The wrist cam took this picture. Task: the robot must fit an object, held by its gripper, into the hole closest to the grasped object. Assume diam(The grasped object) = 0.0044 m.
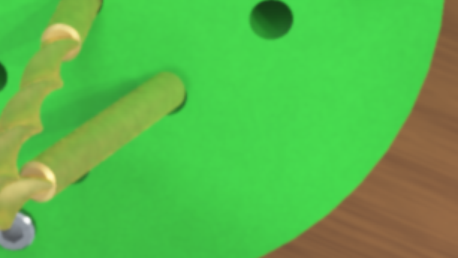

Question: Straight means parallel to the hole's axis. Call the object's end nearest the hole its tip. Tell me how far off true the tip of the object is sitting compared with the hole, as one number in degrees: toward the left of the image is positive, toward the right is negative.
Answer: -19°
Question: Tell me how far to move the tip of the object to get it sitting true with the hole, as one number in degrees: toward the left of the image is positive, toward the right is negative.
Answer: 19°
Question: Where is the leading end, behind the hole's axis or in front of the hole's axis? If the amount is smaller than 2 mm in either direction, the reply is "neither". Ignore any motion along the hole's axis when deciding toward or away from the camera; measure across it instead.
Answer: in front
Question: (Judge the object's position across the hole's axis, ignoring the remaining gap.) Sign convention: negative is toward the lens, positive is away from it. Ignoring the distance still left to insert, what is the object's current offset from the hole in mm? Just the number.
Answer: -2.7
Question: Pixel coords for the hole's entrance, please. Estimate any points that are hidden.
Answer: (166, 96)
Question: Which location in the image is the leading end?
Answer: (168, 89)
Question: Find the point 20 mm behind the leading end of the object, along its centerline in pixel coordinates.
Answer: (86, 147)
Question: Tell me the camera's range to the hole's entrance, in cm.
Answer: 19.1 cm
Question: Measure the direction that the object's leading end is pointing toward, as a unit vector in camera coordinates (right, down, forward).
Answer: [0.57, -0.41, 0.71]
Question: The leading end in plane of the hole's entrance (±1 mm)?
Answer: no
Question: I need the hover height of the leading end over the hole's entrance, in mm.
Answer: 3.7
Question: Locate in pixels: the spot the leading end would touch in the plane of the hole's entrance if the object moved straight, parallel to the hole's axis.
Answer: (173, 76)
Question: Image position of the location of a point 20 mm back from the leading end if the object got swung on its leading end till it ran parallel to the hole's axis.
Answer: (144, 164)
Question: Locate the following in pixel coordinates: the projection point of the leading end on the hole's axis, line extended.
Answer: (162, 109)
